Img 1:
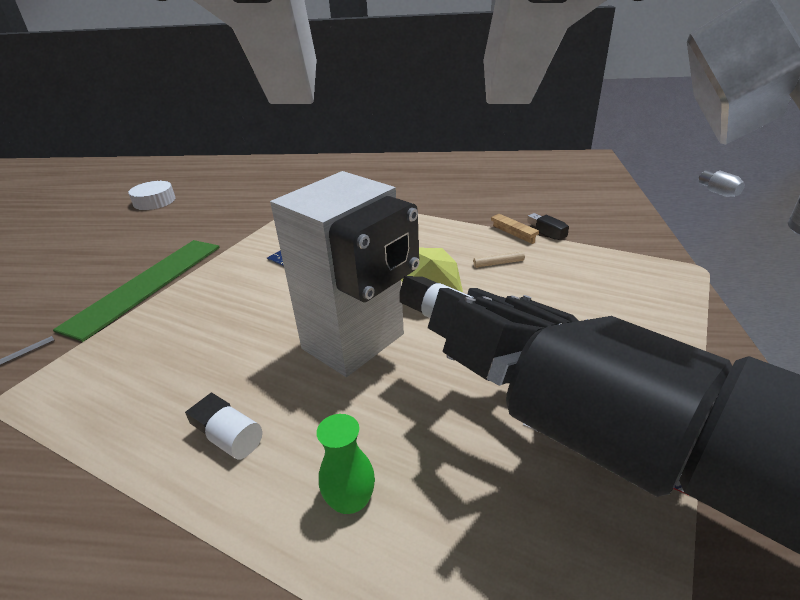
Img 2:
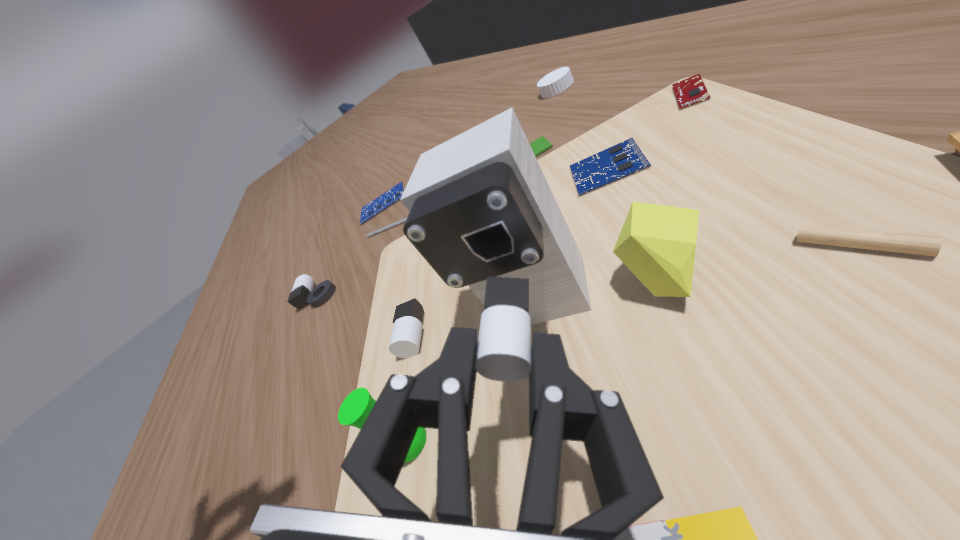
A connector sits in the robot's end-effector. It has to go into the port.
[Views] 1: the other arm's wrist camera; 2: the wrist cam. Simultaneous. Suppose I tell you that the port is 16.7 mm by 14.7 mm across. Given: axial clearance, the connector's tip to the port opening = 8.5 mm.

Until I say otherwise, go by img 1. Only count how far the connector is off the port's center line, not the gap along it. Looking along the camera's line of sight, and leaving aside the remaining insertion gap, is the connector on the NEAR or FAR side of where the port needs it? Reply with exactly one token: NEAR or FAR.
FAR
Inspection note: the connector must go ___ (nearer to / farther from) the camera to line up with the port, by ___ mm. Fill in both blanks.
Nearer to, 10.9 mm
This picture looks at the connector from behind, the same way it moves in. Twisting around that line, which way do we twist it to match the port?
Counterclockwise.
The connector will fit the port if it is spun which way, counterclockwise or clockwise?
counterclockwise
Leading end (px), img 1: x=409, y=289
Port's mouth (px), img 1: x=397, y=252
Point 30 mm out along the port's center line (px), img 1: x=443, y=271
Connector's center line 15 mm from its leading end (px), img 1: x=431, y=299
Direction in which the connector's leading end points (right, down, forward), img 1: [-0.75, -0.35, 0.56]
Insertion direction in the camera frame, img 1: [-0.75, -0.35, 0.56]
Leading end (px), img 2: x=507, y=289
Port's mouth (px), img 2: x=490, y=243
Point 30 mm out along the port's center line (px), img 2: x=484, y=301
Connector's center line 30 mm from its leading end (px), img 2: x=503, y=352
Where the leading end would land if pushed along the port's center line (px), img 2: x=508, y=274
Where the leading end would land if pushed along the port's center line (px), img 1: x=397, y=283
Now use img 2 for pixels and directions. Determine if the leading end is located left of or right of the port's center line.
Right
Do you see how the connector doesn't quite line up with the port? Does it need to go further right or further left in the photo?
It needs to go further left.
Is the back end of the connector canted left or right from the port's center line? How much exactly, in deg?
0 degrees
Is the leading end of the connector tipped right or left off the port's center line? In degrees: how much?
0 degrees
